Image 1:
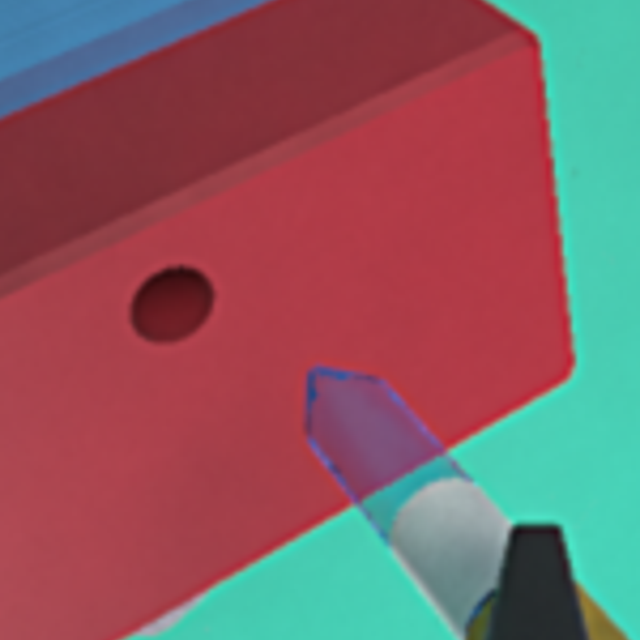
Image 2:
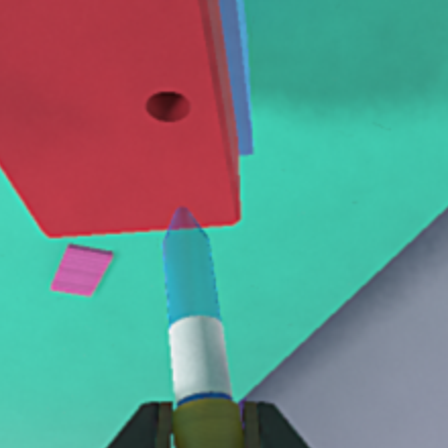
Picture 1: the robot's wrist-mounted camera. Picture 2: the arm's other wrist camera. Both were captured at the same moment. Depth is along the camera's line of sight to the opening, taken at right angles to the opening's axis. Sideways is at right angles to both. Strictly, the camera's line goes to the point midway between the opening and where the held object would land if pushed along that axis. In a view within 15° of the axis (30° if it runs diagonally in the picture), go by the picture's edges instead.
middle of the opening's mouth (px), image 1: (172, 305)
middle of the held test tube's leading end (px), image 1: (317, 375)
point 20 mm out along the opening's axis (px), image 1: (252, 401)
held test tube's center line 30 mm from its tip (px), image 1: (449, 537)
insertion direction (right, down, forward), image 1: [-0.57, -0.59, 0.57]
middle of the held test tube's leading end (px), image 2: (182, 210)
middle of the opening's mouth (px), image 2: (168, 107)
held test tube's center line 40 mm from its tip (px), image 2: (203, 391)
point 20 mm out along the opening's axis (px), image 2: (165, 178)
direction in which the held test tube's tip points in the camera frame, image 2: [-0.10, -0.77, 0.63]
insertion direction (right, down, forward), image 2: [0.01, -0.82, 0.57]
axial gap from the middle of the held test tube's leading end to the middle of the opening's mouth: 24 mm
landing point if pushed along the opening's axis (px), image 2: (183, 124)
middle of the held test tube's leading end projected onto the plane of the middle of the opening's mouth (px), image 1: (216, 263)

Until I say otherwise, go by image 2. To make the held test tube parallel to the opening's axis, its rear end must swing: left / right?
left

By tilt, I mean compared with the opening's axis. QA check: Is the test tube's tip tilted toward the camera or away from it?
The tip is tilted 5° away from the camera.

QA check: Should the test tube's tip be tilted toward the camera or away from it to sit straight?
The tip should be tilted 5° toward the camera.

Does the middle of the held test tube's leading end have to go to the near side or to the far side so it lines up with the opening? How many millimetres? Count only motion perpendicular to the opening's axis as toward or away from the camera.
near side, 6 mm

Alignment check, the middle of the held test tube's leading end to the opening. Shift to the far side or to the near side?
near side

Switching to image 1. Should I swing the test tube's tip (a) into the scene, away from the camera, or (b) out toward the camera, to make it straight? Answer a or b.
b

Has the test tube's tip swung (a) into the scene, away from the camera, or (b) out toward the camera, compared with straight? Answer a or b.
a
